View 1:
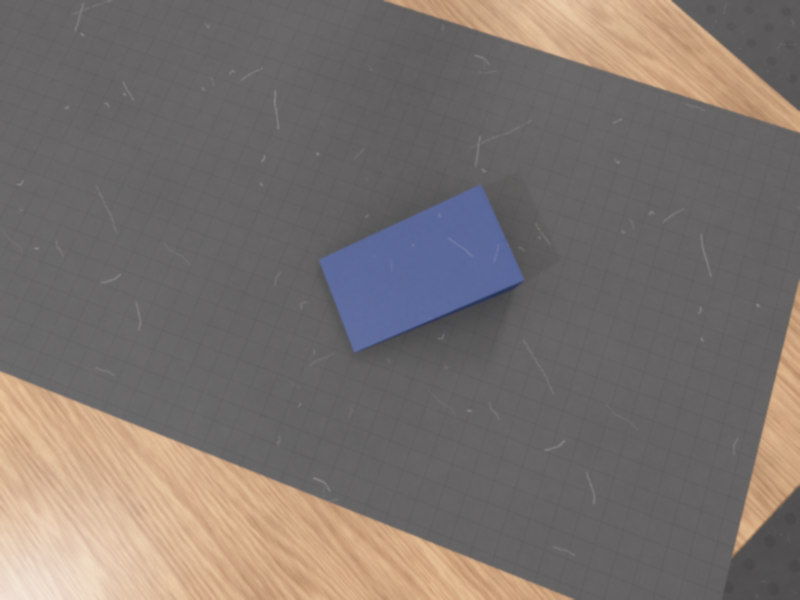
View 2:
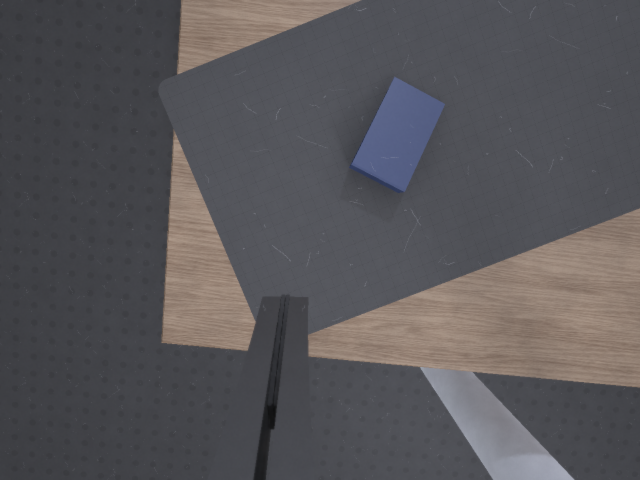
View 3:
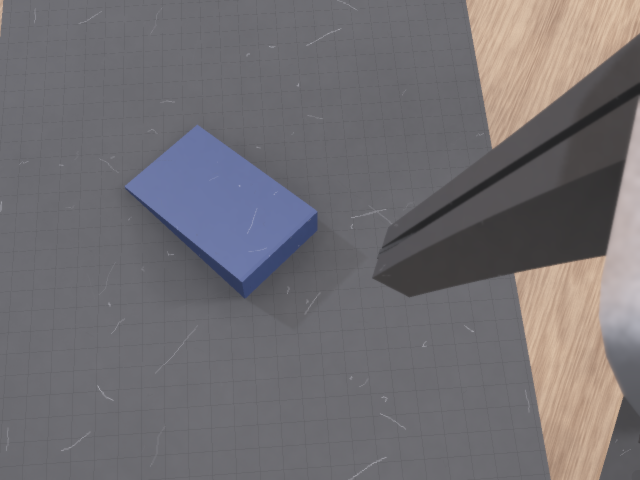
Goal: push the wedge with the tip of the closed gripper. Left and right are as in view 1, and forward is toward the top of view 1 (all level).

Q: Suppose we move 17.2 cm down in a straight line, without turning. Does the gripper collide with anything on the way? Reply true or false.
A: false
